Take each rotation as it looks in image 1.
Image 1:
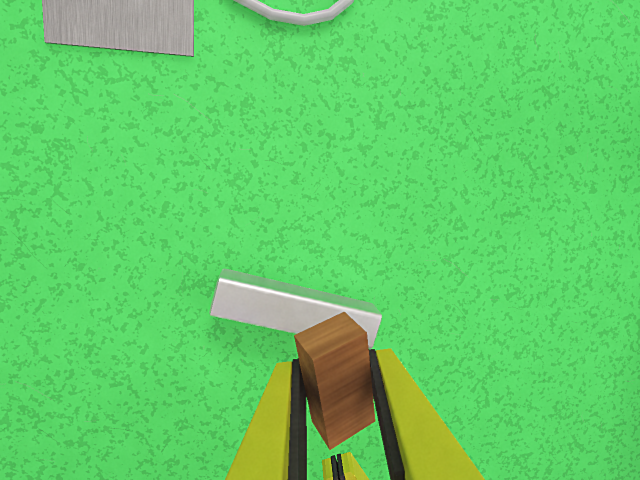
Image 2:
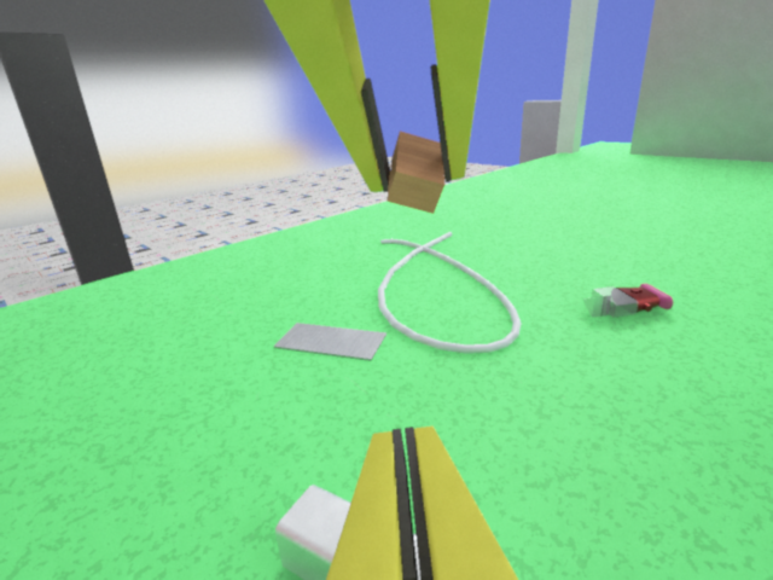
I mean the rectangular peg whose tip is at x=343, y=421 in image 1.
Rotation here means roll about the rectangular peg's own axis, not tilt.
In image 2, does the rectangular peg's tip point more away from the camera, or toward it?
Toward
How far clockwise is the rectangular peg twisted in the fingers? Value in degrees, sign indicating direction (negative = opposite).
-27
